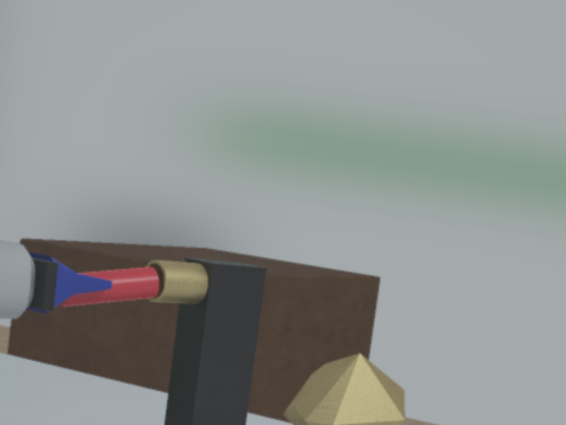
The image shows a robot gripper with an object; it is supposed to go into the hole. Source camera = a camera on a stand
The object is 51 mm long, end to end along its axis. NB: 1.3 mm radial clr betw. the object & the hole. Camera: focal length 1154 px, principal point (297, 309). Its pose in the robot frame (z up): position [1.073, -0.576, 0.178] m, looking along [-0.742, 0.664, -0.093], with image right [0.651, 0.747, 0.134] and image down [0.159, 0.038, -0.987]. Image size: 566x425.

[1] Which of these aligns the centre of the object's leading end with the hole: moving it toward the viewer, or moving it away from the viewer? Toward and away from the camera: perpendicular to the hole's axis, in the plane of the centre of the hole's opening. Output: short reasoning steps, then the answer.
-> Tip at (152, 282), hole at (153, 280)
Gap along the axis ≈ 3.5 mm
Pushed straight in, it lands at (157, 282)
Its miss has a component of 4.1 px toward the viewer
Scale that way ≈ 1.08 px/mm
Offset = 4.1 / 1.08 = 3.8 mm
So: Away
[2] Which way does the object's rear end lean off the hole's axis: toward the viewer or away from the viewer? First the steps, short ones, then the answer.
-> If it were straight, the object would be seen about 56° from end-on
It's seen about 64° from end-on
Its rear end leans 64 - 56 = 8° away from the viewer, so its tip points toward the viewer
So: Away
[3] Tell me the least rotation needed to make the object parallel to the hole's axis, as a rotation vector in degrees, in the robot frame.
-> [-9, 0, 7]
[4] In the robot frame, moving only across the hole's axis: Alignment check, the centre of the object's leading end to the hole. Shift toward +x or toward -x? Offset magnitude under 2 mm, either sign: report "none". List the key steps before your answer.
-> Move toward the bottom of the picture ≈ -0.8 mm, along [0.10, 0.00, -0.99]
Move away from the viewer ≈ 3.8 mm, along [-0.99, 0.00, -0.10]
x: -0.8 × 0.1 + 3.8 × -0.99 = -3.8 mm
So: -x
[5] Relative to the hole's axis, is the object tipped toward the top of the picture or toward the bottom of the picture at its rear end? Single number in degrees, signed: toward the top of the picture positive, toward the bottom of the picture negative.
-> -8
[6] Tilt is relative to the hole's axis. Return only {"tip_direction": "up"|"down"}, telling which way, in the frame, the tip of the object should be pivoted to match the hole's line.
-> {"tip_direction": "down"}
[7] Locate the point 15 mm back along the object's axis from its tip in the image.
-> (125, 284)
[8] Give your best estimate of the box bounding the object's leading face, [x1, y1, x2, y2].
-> [145, 267, 159, 297]
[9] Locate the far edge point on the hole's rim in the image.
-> (143, 280)
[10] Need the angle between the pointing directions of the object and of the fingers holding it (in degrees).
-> 12
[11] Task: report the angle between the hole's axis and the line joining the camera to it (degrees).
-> 56
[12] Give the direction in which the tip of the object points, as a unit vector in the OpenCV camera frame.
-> [0.84, -0.10, 0.54]
